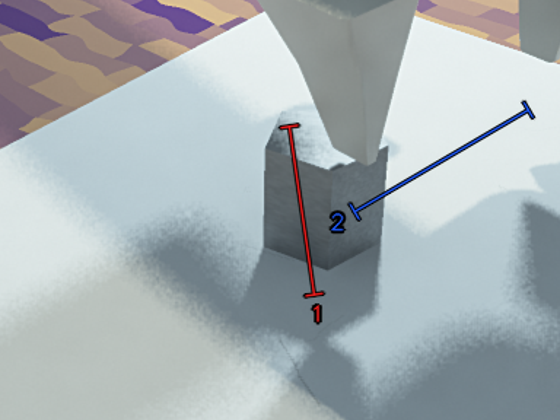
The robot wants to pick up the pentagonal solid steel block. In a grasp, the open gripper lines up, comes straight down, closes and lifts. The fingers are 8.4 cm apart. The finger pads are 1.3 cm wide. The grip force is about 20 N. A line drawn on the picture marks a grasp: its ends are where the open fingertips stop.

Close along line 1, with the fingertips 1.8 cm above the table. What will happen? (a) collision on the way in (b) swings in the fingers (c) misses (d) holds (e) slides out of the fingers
d
